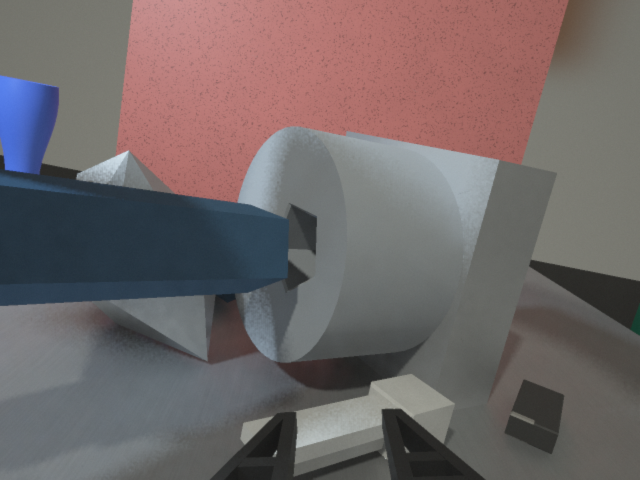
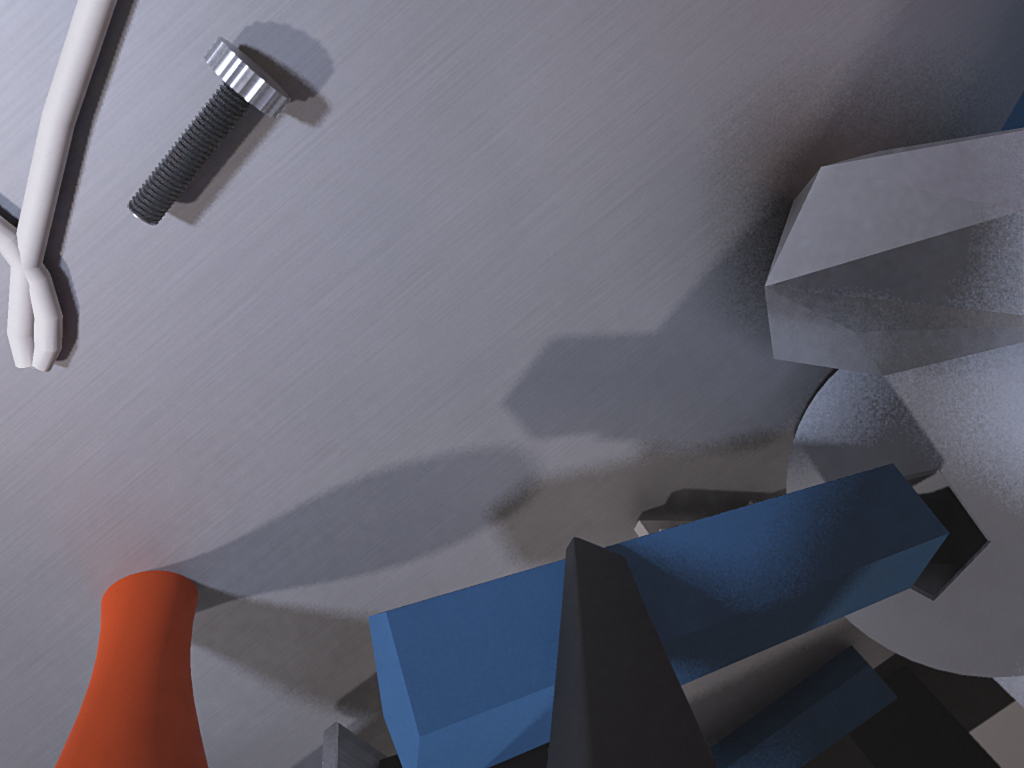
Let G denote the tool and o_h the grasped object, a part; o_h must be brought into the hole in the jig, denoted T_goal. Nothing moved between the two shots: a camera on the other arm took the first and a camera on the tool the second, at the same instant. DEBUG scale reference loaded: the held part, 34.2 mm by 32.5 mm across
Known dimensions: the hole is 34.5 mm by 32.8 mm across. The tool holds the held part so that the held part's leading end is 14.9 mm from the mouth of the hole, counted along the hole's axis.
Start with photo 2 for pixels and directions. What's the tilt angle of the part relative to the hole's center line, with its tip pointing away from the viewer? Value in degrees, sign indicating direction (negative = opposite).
-7.2
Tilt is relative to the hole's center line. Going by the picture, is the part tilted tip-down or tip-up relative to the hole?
tip-up
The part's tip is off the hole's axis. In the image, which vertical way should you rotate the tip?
Down
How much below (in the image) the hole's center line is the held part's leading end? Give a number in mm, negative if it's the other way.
-1.1
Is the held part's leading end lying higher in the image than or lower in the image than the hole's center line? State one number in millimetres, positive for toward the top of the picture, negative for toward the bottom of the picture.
1.1
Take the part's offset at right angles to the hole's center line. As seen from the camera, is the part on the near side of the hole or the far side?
far
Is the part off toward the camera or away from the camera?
away from the camera
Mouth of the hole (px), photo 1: (294, 247)
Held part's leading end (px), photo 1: (259, 248)
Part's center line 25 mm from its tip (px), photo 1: (207, 246)
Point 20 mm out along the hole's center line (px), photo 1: (248, 245)
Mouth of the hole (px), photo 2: (913, 530)
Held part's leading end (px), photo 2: (882, 522)
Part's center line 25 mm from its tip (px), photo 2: (819, 544)
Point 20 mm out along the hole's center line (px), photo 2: (874, 525)
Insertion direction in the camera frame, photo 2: [0.85, 0.18, 0.50]
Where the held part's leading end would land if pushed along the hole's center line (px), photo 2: (911, 526)
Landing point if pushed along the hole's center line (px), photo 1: (293, 250)
